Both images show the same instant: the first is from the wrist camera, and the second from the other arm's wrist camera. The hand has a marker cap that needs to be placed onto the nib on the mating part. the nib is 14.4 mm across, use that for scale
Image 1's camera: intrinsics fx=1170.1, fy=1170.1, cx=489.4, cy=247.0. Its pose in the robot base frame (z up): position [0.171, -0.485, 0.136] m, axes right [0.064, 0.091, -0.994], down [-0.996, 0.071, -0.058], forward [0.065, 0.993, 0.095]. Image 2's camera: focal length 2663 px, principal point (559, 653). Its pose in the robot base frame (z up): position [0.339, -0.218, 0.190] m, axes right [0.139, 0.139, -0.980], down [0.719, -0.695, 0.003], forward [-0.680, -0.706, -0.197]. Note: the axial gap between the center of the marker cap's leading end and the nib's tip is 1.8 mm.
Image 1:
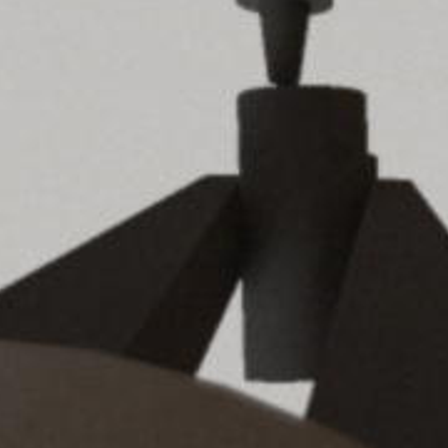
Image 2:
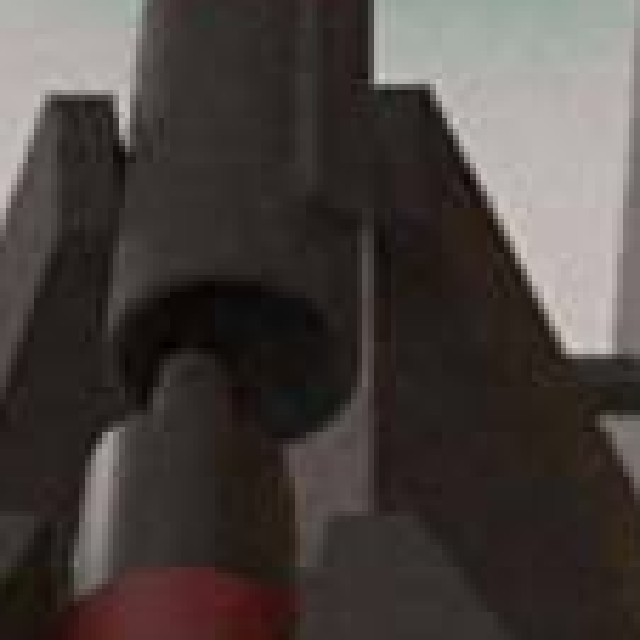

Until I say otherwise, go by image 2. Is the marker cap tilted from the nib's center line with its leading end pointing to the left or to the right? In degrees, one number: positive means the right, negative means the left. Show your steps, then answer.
Leading end at (233, 365)
30 mm back along its center line: (249, 94)
If it were straight, that would be at (238, 111)
The difference has a component of 10.0 px to the right
At about 13.48 px/mm, that's 10.0 / 13.48 = 0.7 mm
Its rear end leans asin(0.7 / 30) = 1° that way, so its leading end points to the left
=> -1
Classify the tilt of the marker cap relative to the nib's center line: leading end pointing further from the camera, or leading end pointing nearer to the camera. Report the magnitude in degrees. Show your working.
Leading end at (233, 365)
30 mm back along its center line: (249, 94)
If it were straight, that would be at (238, 111)
The difference has a component of 17.0 px nearer to the camera
At about 11.19 px/mm, that's 17.0 / 11.19 = 1.5 mm
Its rear end leans asin(1.5 / 30) = 3° that way, so its leading end points further from the camera
=> further, 3 deg
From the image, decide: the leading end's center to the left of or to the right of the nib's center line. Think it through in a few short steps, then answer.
Leading end at (233, 365), nib at (194, 376)
Gap along the axis ≈ 1.8 mm
Pushed straight on, it lands at (233, 383)
Its miss has a component of 39.6 px to the right
Scale that way ≈ 15.15 px/mm
Offset = 39.6 / 15.15 = 2.6 mm
=> right
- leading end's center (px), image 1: (302, 94)
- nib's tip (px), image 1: (284, 81)
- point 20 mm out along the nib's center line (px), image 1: (282, 230)
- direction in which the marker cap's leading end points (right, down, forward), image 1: [-0.03, -1.00, 0.02]
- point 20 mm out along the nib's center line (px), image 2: (200, 197)
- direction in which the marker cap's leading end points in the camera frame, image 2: [0.04, 0.75, -0.66]
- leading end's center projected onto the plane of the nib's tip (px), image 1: (302, 80)
